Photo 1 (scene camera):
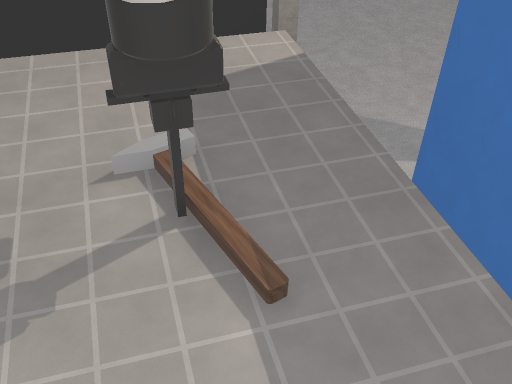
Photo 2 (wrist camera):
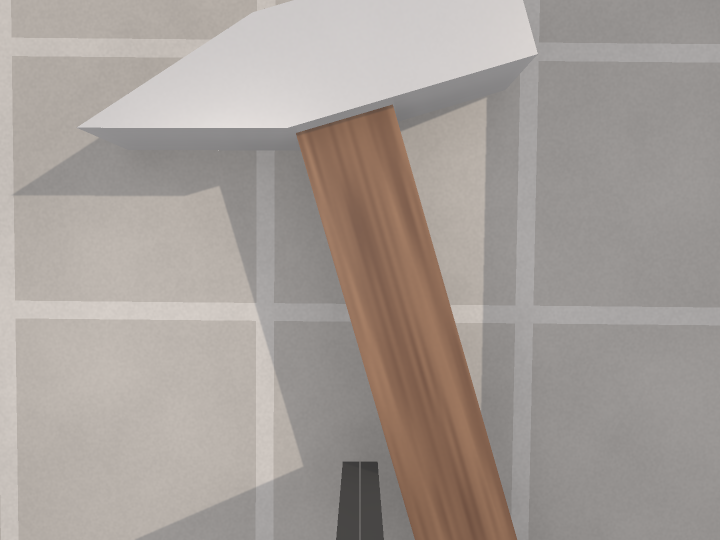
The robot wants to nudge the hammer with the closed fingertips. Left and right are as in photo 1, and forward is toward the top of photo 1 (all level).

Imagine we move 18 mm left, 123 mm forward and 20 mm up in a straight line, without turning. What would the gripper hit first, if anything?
The hammer
